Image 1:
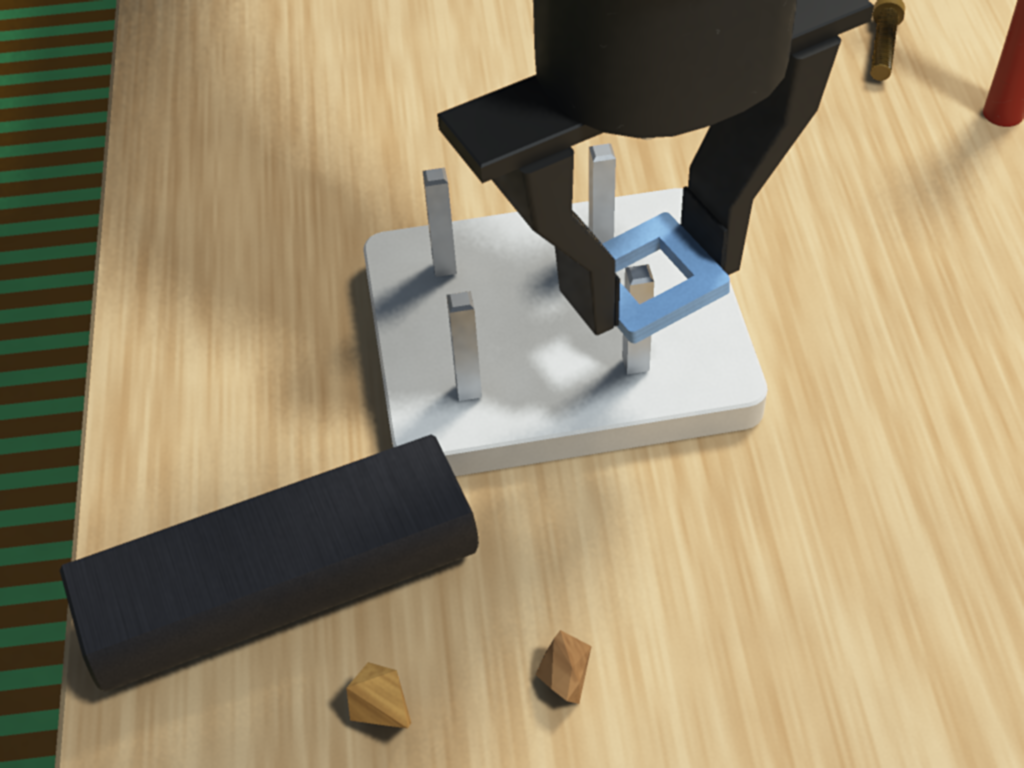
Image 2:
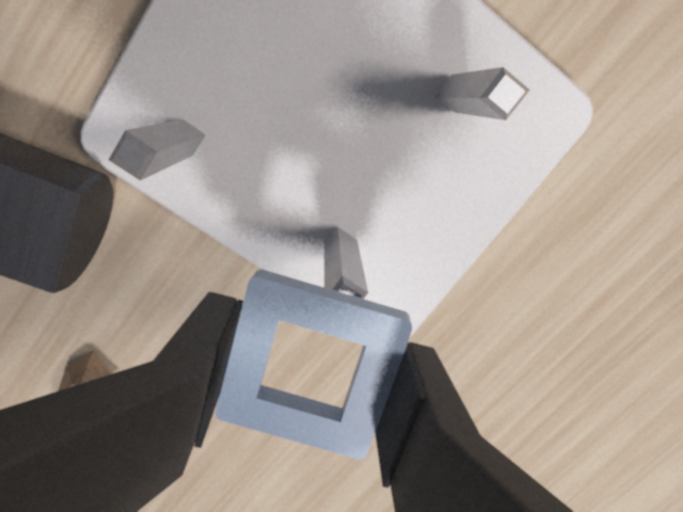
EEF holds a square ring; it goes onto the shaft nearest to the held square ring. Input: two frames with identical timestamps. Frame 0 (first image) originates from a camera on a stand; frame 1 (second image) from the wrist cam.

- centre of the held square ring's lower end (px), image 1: (650, 282)
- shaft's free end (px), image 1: (639, 271)
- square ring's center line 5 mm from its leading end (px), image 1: (649, 271)
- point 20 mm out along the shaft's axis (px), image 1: (641, 224)
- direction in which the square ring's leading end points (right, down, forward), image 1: [0.13, 0.61, 0.79]
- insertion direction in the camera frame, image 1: [0.04, 0.62, 0.78]
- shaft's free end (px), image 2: (346, 298)
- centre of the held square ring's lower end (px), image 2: (313, 360)
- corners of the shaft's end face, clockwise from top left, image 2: (343, 283), (362, 295), (348, 312), (330, 300)
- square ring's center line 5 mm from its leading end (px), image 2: (310, 371)
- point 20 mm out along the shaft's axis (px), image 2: (350, 341)
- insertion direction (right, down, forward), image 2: [-0.03, -0.32, 0.95]
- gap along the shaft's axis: 9.0 mm
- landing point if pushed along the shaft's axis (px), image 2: (314, 339)
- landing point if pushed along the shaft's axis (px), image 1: (649, 303)

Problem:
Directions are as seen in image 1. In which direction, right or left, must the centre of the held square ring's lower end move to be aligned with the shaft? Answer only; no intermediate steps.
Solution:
left

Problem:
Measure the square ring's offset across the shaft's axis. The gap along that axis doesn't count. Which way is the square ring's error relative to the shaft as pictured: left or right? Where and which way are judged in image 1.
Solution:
Right

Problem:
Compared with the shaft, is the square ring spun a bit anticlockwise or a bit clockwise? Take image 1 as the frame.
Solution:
anticlockwise

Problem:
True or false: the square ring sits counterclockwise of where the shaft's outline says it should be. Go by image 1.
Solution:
True.

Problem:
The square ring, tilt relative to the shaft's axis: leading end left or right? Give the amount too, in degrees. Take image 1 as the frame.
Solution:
5° right

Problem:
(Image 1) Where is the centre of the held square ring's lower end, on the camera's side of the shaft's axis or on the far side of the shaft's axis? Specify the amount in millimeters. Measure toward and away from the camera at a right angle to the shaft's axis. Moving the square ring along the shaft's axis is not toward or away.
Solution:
12.3 mm to the camera's side

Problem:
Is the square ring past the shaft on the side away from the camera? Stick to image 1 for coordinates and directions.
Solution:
No

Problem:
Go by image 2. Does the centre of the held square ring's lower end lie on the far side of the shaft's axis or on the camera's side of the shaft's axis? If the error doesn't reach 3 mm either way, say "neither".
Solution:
far side

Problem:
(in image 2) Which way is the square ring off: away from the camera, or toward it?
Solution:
away

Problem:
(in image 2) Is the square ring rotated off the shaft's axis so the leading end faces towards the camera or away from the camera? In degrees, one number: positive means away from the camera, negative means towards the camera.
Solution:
3

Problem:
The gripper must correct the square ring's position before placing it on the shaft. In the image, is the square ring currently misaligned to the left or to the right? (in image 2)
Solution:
To the left
